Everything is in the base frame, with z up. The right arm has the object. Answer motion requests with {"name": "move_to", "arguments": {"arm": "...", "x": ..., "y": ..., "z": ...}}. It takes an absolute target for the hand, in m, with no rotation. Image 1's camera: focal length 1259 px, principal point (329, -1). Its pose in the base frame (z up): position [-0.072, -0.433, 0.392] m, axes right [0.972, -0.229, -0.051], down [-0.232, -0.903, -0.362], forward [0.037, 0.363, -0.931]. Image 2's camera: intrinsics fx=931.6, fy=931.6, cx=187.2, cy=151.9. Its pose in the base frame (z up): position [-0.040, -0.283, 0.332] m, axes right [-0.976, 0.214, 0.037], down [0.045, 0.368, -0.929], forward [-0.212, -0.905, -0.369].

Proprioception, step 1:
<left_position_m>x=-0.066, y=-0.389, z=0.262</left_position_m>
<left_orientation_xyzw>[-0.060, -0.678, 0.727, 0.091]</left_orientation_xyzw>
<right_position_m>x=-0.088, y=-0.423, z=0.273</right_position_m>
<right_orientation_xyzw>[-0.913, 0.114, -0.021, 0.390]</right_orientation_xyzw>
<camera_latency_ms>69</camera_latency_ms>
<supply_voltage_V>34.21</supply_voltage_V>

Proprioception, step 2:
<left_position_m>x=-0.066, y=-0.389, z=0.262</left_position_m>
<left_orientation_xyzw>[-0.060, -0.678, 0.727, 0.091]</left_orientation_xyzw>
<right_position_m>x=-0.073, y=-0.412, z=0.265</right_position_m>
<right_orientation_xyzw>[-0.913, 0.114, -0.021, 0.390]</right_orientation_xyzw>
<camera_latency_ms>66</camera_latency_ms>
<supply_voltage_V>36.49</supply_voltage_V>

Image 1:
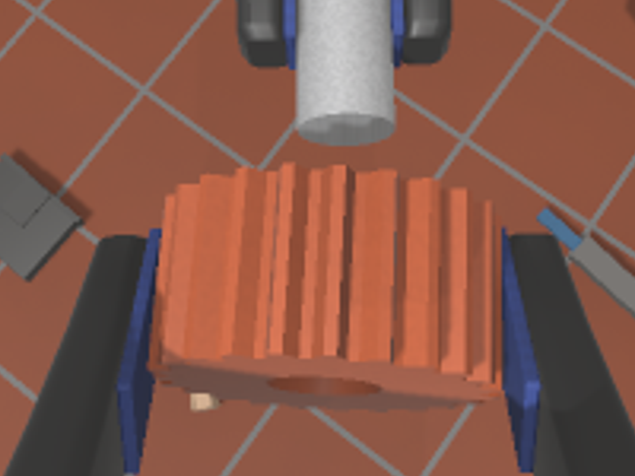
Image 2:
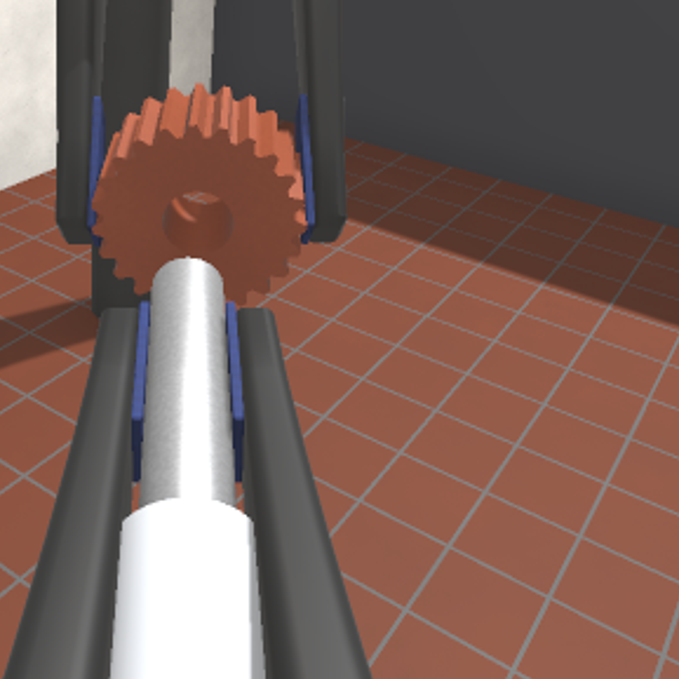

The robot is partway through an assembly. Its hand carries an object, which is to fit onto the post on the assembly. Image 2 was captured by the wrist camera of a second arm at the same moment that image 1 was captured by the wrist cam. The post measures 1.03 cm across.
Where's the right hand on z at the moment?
0.265 m
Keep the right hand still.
{"name": "move_to", "arguments": {"arm": "right", "x": -0.073, "y": -0.412, "z": 0.265}}
